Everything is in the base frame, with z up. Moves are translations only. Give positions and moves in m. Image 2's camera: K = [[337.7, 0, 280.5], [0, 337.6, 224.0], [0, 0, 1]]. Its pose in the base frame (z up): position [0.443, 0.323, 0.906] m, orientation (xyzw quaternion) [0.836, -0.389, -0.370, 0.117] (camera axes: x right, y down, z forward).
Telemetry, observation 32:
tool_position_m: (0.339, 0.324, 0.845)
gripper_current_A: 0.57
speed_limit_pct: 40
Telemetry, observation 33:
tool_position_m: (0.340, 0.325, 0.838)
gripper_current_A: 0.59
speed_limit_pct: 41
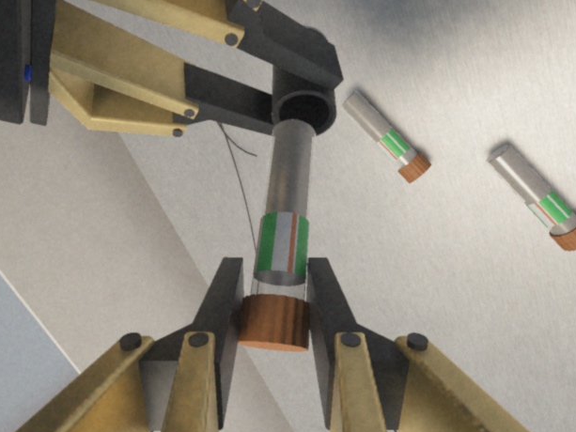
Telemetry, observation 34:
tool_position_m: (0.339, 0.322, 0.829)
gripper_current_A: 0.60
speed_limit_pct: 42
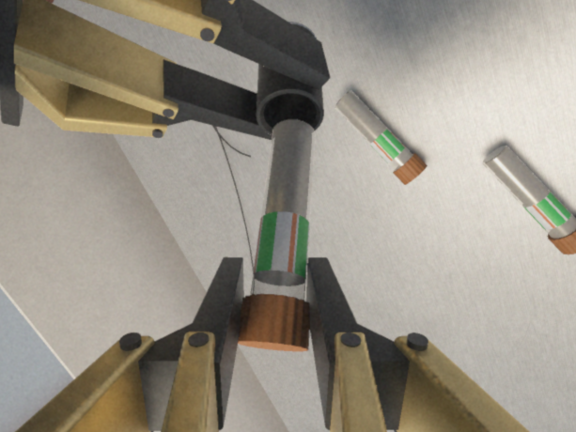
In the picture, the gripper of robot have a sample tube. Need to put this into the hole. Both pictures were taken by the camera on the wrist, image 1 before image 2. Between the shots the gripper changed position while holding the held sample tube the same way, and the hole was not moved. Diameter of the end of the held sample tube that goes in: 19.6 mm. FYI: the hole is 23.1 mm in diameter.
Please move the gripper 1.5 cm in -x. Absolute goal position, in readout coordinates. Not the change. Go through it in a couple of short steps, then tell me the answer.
Now at (0.339, 0.322, 0.829)
Move by (-0.015, 0.000, 0.000)
x: 0.339 - 0.015 = 0.324
y: 0.322 + 0.000 = 0.322
z: 0.829 + 0.000 = 0.829
Answer: (0.324, 0.322, 0.829)
